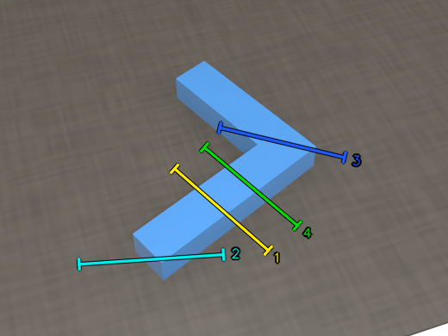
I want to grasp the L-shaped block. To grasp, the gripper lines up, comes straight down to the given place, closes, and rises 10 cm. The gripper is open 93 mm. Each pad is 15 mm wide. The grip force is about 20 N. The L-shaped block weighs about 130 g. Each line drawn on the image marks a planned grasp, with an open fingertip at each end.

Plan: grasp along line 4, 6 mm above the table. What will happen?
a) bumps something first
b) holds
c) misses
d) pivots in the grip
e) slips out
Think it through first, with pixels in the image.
Open fingertips: [204, 147] and [297, 225]
Way in: clear.
The fingers overlap it by 15 mm from their tips.
Width at the pads: 28 mm
Once gripped, the pads press on it head-on.
Weight: about 130 g
Center of mass: [229, 161], 23 mm horizontally from the middle of where it's gripped
The pads can hold that.
Answer: b
